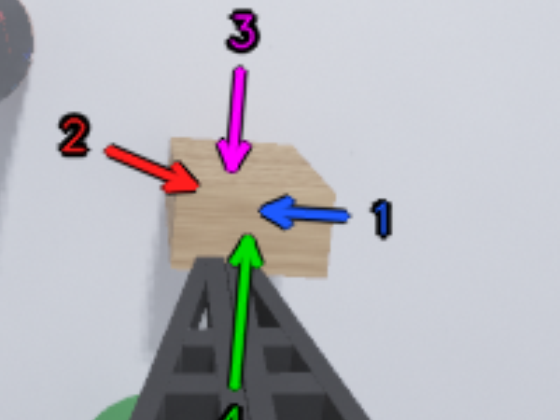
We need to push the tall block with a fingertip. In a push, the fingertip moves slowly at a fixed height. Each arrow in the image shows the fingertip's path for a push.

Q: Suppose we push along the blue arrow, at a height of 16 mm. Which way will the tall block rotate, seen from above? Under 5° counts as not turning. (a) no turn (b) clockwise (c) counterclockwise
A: b
